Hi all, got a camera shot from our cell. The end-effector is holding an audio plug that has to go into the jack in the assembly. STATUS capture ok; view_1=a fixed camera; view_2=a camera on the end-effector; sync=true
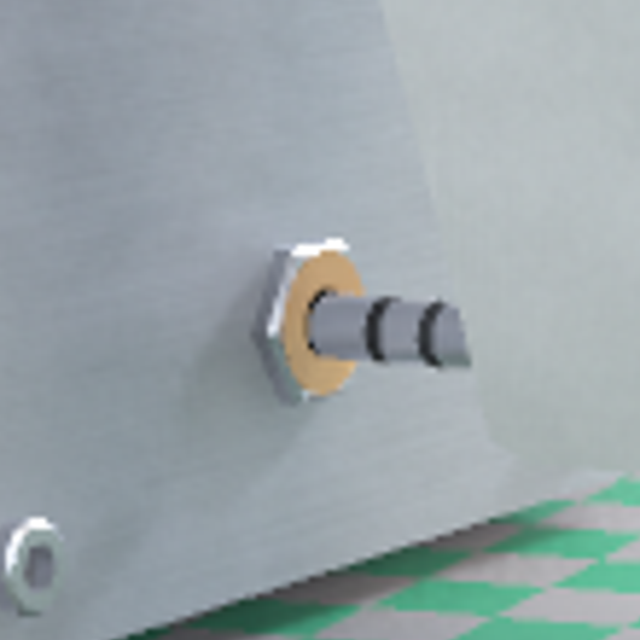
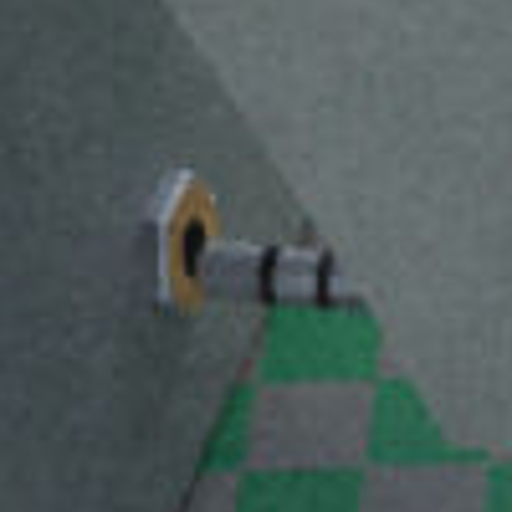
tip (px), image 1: (321, 325)
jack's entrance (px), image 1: (324, 322)
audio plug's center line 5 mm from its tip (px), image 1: (395, 331)
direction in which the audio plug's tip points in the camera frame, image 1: [-0.79, -0.21, 0.58]
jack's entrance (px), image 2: (193, 248)
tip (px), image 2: (201, 268)
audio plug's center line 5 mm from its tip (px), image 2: (281, 276)
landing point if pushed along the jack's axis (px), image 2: (182, 266)
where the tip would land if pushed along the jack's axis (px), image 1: (304, 324)
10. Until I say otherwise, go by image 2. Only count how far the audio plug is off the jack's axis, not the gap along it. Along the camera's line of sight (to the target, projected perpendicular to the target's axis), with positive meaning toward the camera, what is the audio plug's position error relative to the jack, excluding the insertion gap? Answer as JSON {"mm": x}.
{"mm": 1.5}
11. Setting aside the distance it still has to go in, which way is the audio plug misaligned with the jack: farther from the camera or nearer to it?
Nearer
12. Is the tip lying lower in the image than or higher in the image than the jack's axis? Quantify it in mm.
lower, 1.2 mm
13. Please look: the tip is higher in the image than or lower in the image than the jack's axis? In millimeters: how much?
lower, 1.2 mm
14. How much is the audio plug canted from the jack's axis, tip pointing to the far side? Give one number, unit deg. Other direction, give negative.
0
